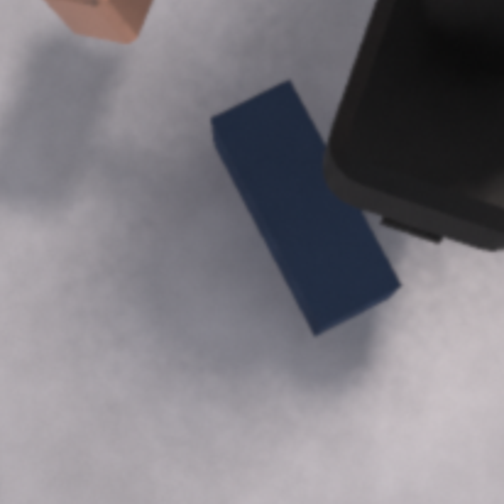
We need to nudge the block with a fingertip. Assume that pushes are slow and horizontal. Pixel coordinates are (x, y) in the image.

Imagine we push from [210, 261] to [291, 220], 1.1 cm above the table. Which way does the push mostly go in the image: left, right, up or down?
right

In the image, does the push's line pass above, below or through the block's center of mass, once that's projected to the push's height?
Through it

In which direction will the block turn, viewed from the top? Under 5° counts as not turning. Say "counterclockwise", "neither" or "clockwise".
neither
